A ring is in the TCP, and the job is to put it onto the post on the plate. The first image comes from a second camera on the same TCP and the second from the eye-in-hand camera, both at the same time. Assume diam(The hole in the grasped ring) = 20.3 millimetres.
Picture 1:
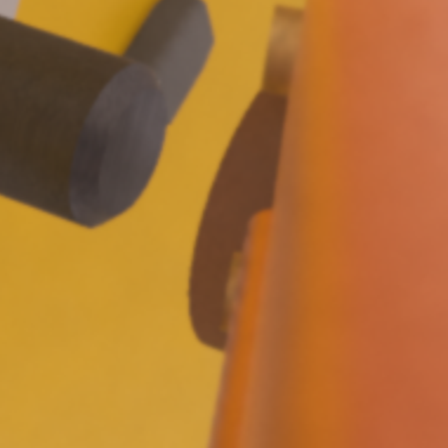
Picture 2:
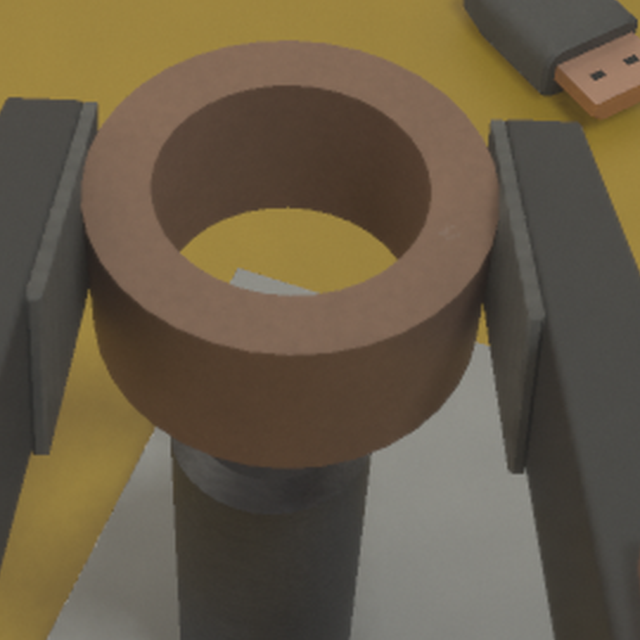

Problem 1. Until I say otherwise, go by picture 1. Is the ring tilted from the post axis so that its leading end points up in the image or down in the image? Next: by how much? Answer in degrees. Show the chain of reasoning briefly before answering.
Leading end at (259, 200)
10 mm back along its center line: (352, 233)
If it were straight, that would be at (352, 233)
The difference has a component of 0.1 px up in the image
At about 10.3 px/mm, that's 0.1 / 10.3 = 0.0 mm
Its rear end leans asin(0.0 / 10) = 0° that way
Answer: 0°
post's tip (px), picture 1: (134, 152)
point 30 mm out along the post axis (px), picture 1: (412, 252)
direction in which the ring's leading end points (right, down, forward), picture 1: [-0.92, -0.32, 0.21]
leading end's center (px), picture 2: (286, 305)
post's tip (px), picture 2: (272, 411)
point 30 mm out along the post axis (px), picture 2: (280, 174)
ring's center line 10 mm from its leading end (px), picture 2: (290, 223)
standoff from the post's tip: 13.7 mm
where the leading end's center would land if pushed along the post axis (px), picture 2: (282, 403)
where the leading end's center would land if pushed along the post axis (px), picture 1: (137, 156)

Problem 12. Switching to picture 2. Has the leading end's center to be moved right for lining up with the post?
no
